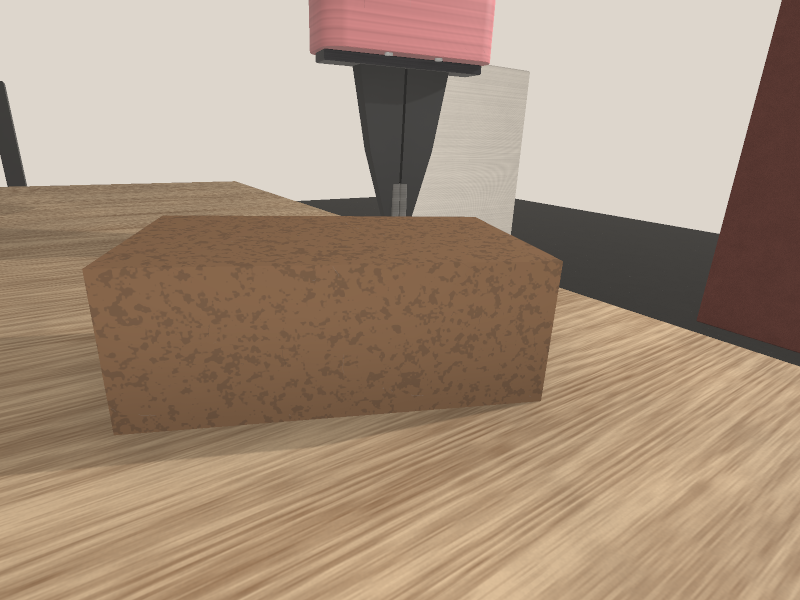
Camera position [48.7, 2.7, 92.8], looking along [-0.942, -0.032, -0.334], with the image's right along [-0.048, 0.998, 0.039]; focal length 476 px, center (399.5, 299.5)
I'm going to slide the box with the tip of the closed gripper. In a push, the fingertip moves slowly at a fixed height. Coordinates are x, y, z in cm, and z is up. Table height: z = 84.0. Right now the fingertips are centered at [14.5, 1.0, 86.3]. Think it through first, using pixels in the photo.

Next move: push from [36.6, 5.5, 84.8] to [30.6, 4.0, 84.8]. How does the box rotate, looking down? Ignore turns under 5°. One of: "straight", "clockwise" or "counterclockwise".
Center of mass: [336, 300]
Path: [506, 426] to [445, 339]
Looking along the push, its line passes 4.5 cm right of the center of mass.
Pushing on the right turns it counterclockwise.
Answer: counterclockwise
